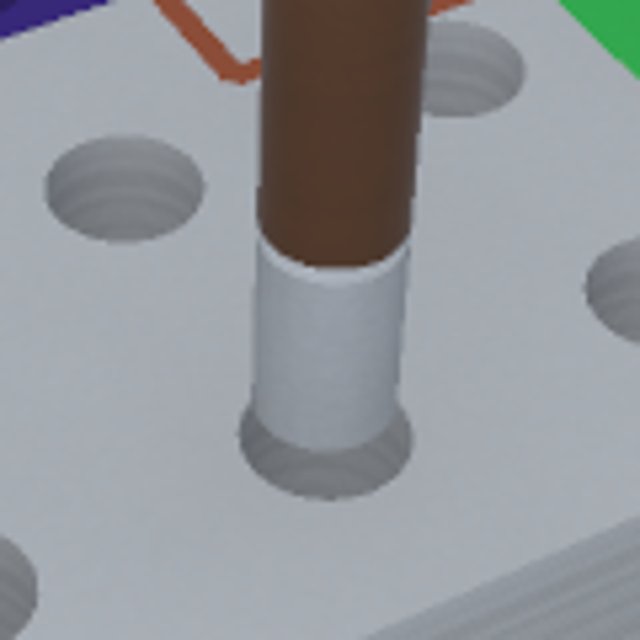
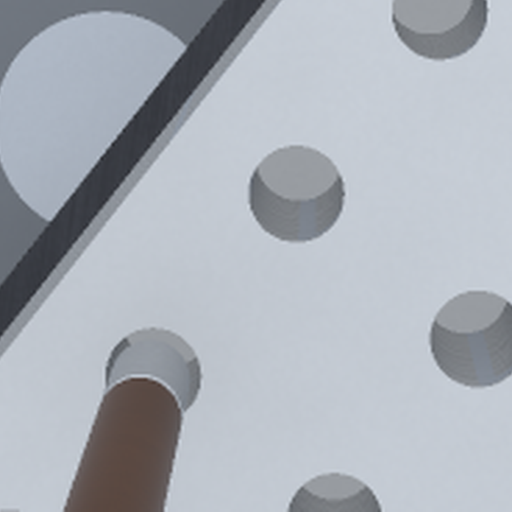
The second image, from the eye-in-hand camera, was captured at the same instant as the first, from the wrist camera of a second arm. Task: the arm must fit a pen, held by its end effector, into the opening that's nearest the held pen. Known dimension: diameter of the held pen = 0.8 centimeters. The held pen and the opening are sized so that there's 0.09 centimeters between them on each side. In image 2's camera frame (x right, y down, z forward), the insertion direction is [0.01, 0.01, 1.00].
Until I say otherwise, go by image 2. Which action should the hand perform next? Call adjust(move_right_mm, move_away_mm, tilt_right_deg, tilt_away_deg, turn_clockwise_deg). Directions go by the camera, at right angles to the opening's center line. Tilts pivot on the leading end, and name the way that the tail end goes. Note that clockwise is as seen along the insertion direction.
adjust(0.2, 0.6, 0, 0, 0)

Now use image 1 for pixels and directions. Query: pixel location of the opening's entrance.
(325, 435)

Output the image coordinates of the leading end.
(323, 409)

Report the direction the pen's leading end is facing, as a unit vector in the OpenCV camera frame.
[0.01, 0.67, 0.75]

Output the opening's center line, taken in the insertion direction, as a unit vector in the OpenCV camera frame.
[0.00, 0.67, 0.74]

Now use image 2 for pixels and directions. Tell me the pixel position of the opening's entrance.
(153, 376)

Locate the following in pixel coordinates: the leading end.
(151, 377)

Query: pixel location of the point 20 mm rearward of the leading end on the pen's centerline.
(134, 438)

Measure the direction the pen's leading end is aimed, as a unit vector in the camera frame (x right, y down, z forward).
[0.01, 0.02, 1.00]

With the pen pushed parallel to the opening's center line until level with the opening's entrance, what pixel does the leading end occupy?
(153, 369)

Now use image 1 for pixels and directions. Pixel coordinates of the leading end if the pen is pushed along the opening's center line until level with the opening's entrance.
(321, 442)
